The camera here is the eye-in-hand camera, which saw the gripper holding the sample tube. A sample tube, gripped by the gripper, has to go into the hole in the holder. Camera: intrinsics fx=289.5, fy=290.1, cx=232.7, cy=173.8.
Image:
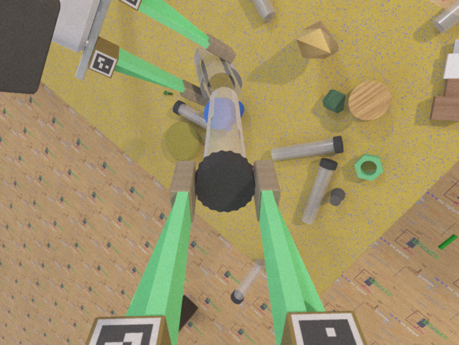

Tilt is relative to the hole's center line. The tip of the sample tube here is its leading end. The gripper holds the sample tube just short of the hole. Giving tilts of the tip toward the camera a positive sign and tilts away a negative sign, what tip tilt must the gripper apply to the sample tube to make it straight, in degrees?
+9°
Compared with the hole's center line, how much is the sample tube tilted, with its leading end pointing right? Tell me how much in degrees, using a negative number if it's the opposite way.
6
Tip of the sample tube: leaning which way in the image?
Right
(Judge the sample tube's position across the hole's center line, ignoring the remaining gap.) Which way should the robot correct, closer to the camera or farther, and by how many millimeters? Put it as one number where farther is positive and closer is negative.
-5.3 mm
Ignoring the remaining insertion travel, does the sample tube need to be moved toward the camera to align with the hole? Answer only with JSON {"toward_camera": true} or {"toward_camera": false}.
{"toward_camera": true}
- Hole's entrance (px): (221, 86)
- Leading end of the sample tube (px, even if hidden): (224, 100)
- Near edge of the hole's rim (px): (216, 73)
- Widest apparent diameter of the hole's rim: 28 px
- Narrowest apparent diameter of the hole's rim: 27 px
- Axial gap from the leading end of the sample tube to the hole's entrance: 15.1 mm
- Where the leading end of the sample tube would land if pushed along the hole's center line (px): (221, 93)
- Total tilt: 11°
